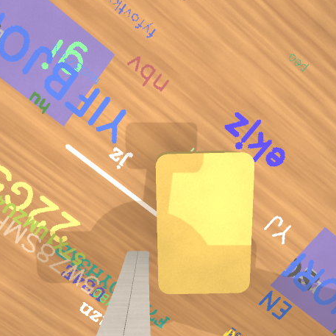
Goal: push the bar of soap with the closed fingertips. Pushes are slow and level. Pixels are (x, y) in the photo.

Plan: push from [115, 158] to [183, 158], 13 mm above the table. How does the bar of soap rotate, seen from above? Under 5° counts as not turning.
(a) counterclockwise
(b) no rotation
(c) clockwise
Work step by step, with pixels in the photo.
In the photo, it goes mostly right.
The center of mass is at [200, 219].
The push's line passes above the center of mass.
Pushing right, above the center of mass, turns it clockwise.
Answer: c
